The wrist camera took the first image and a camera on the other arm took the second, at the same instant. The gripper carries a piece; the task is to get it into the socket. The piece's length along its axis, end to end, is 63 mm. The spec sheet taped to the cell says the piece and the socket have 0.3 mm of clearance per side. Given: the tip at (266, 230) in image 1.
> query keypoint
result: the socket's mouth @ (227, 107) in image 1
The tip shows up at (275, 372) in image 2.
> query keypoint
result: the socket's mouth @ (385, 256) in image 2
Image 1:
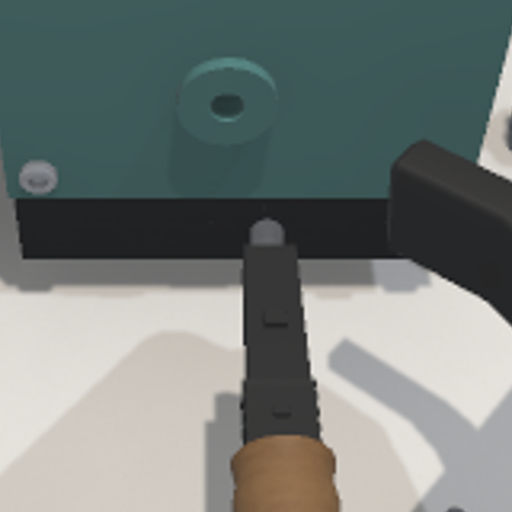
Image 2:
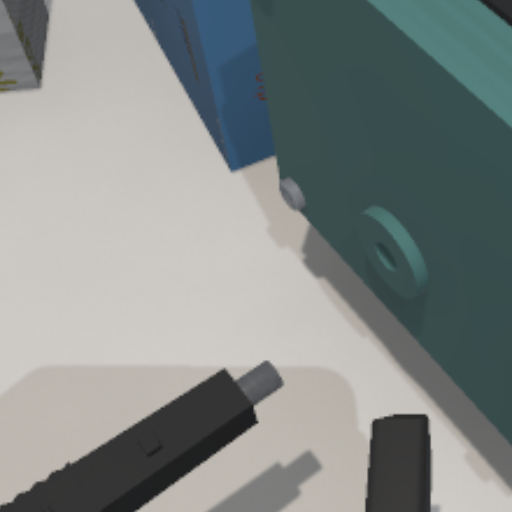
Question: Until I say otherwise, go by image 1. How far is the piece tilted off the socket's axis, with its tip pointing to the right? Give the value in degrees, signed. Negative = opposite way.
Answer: 0
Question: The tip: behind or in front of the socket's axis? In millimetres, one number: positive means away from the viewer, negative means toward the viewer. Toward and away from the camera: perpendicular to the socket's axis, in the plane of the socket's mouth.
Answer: 2.4
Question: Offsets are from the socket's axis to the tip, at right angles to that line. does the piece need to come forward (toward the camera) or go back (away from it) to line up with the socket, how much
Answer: forward, 2.4 mm
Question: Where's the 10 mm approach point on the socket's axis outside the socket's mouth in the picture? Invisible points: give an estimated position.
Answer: (229, 153)
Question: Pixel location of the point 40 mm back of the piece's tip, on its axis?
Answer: (284, 482)
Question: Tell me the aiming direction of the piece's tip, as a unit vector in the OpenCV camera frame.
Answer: [0.00, -0.75, 0.66]
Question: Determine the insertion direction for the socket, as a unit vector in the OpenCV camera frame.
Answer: [0.00, -0.75, 0.66]
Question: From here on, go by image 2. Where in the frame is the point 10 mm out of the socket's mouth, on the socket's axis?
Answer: (331, 291)
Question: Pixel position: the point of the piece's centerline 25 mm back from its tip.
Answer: (110, 483)
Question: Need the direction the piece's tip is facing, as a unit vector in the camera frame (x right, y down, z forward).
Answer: [0.76, -0.49, 0.44]
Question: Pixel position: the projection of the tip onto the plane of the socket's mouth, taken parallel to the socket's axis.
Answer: (405, 284)
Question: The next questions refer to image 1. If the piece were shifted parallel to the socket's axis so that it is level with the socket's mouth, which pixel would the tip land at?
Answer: (258, 117)
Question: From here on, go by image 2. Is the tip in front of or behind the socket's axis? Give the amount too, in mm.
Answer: in front, 0.4 mm
